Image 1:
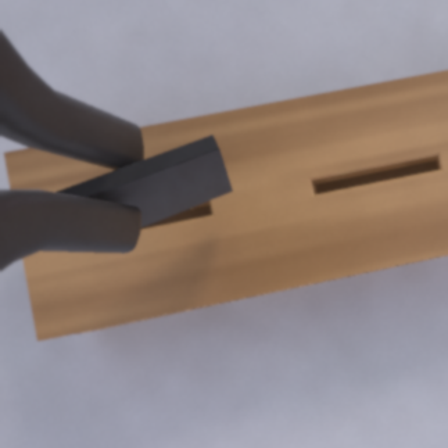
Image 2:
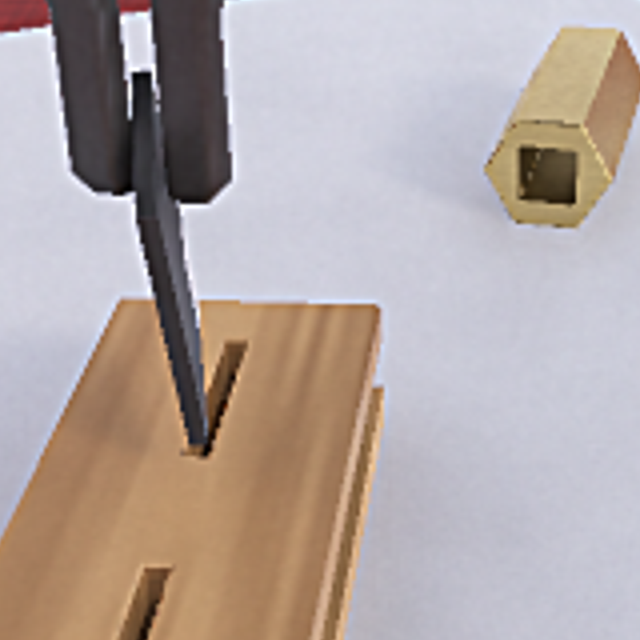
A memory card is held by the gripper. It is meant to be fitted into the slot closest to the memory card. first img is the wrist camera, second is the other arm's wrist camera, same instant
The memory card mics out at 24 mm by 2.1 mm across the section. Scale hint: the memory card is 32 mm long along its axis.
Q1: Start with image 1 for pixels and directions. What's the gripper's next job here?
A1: Swing the memory card's rear end 5° down in the image and 11° away from the camera, pivoting on its leading end. Turn it 13° clockwise, as seen from its rear end. Move the memory card 2.3 mm down in the image and 6.2 mm away from the camera. Then push it straight in.

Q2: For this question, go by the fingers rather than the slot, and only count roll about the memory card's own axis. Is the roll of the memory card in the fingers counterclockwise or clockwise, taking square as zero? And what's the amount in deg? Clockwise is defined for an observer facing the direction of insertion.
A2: Counterclockwise, 26°
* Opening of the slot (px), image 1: (143, 221)
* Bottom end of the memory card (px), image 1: (163, 212)
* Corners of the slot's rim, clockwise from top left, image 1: (73, 227), (209, 200), (211, 215), (76, 242)
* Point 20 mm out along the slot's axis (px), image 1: (87, 209)
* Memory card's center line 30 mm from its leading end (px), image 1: (124, 179)
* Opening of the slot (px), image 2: (217, 394)
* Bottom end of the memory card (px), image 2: (194, 369)
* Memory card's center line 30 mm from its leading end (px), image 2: (146, 156)
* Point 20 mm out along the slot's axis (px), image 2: (199, 247)
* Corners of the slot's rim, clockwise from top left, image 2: (225, 339), (247, 340), (208, 455), (183, 454)
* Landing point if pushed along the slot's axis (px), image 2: (201, 425)
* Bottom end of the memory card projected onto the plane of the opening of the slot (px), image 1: (179, 216)

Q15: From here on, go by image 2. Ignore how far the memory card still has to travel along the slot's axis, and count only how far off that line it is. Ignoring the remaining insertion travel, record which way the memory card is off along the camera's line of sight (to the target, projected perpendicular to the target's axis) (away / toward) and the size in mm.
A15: Toward, 6.2 mm

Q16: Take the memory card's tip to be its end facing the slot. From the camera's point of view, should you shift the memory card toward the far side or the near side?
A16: The far side
